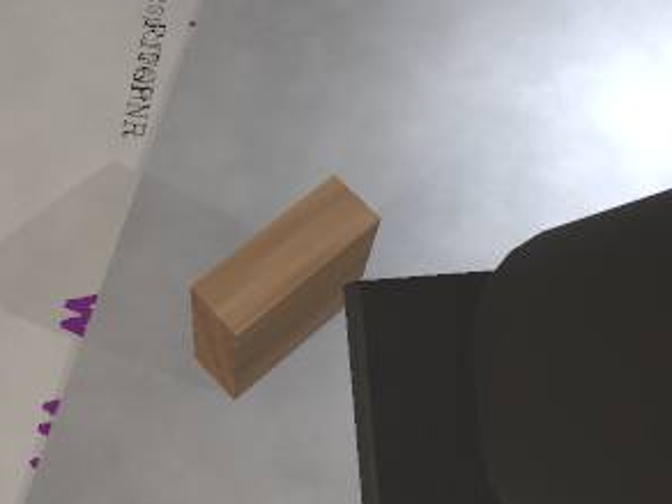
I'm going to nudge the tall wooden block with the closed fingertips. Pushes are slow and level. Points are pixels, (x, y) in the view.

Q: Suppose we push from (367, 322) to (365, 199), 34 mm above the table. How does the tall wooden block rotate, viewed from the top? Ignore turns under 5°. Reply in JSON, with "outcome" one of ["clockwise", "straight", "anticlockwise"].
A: {"outcome": "anticlockwise"}
